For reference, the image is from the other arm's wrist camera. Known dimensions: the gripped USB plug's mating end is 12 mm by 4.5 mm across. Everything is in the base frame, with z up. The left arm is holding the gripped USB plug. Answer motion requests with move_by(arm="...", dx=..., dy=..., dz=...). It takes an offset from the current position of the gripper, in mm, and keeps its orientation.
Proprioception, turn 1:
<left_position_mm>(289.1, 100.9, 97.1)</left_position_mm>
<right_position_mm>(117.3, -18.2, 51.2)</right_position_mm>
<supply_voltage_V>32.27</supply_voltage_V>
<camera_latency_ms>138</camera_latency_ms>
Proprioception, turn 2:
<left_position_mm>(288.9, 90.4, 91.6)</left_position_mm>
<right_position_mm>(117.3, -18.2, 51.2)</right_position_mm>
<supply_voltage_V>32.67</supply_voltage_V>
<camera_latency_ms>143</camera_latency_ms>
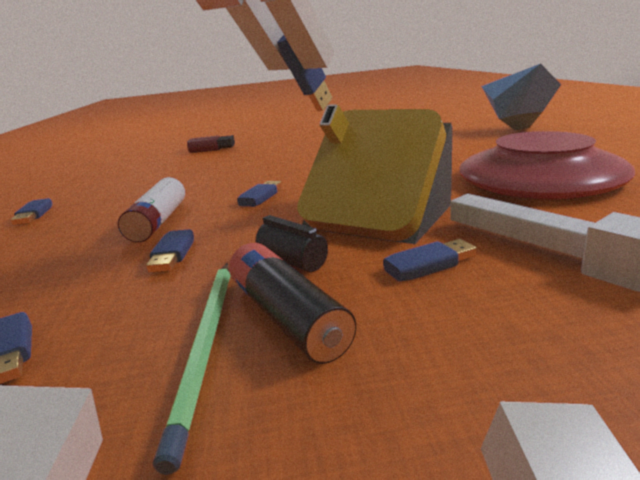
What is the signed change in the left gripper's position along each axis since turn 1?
(-0.2, -10.5, -5.5)
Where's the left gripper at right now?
(288.9, 90.4, 91.6)
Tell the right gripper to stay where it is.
move_by(arm="right", dx=0.0, dy=0.0, dz=0.0)
